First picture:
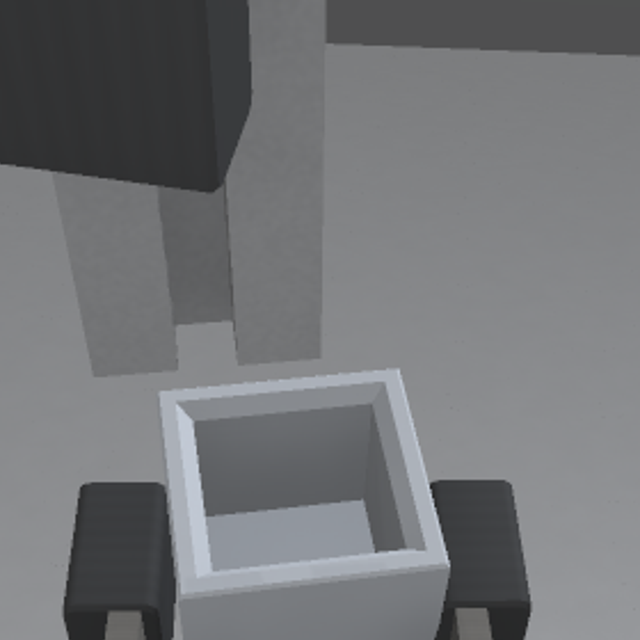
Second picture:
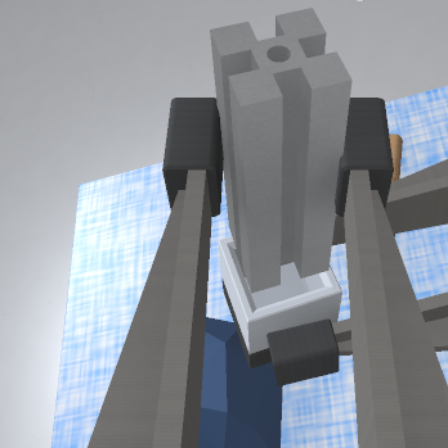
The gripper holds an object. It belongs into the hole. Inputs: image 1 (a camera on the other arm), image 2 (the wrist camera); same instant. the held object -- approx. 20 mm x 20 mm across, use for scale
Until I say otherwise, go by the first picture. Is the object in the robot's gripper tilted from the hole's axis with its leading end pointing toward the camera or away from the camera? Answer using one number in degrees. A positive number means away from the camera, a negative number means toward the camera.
-1
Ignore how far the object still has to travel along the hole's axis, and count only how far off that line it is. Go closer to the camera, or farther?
Closer.
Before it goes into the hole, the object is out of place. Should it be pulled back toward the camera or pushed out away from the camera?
Pulled back
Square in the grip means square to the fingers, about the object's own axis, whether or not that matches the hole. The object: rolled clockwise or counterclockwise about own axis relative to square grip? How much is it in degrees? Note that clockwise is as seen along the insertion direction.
Counterclockwise, 18°
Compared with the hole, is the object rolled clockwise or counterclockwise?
Clockwise
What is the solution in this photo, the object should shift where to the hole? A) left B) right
B
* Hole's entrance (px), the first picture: [296, 473]
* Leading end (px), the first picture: [200, 289]
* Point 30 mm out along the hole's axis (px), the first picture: [299, 262]
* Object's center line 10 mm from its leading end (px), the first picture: [192, 202]
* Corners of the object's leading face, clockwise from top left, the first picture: [88, 225], [295, 210], [321, 358], [93, 377]
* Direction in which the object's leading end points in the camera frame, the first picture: [-0.02, 0.58, 0.82]
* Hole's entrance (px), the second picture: [278, 264]
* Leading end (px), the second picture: [277, 248]
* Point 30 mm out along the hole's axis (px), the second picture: [279, 204]
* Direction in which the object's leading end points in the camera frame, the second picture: [-0.01, 0.62, 0.78]
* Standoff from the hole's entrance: 24.4 mm
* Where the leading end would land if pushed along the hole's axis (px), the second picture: [276, 294]
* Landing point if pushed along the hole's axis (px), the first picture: [212, 455]
